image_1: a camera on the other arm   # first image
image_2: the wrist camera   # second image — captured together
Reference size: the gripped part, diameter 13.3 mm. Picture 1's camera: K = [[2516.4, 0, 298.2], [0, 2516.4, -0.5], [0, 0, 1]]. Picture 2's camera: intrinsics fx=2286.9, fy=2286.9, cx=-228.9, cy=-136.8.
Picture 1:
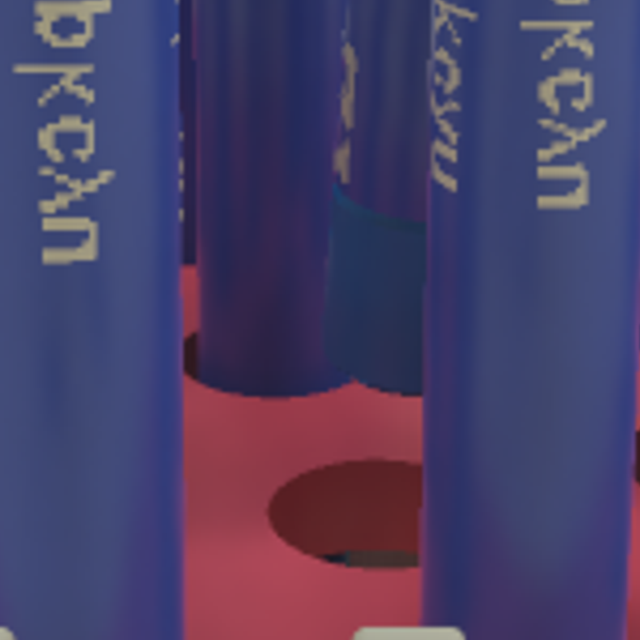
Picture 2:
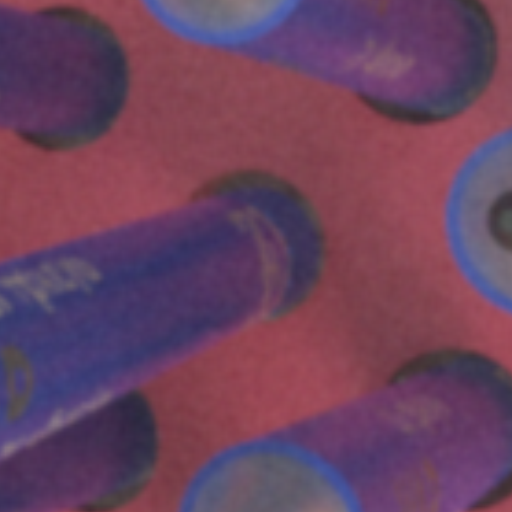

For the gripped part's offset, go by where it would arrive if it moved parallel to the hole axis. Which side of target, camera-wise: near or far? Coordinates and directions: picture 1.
Far.
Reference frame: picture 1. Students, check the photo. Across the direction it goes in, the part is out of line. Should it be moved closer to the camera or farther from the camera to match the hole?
Closer
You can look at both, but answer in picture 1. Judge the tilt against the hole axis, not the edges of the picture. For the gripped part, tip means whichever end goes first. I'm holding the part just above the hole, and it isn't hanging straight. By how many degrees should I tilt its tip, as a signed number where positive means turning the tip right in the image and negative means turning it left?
4°
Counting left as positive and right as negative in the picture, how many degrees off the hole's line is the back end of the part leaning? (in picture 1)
-4°
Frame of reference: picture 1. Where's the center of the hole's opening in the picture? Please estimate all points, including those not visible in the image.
(380,512)
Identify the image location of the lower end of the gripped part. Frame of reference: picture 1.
(408,358)
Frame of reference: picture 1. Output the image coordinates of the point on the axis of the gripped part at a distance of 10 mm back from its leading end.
(418,240)
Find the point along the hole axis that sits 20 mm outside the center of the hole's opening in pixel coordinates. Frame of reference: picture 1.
(383,268)
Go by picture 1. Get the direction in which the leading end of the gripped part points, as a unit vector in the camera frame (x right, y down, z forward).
[-0.06, 0.93, 0.36]
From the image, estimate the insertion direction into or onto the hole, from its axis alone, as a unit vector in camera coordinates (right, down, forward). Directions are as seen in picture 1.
[0.00, 0.96, 0.29]
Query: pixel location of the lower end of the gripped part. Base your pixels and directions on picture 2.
(259,248)
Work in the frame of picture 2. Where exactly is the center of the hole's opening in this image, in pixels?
(249,245)
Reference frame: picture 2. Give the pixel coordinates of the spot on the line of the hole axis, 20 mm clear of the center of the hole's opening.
(207,247)
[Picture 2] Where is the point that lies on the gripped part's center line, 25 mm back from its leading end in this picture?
(197,274)
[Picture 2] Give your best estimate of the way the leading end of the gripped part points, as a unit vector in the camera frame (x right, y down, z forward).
[0.43, 0.05, 0.90]
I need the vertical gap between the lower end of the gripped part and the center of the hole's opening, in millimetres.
11.4 mm
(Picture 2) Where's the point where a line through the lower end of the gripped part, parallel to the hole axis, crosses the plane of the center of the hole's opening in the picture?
(281,247)
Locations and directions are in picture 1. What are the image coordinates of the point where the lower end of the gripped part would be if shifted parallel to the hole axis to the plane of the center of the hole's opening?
(405,493)
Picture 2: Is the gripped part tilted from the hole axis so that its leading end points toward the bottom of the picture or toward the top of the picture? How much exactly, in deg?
Up, 5°
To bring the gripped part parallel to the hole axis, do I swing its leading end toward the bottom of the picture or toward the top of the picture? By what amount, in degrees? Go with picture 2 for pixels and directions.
Down, 5°
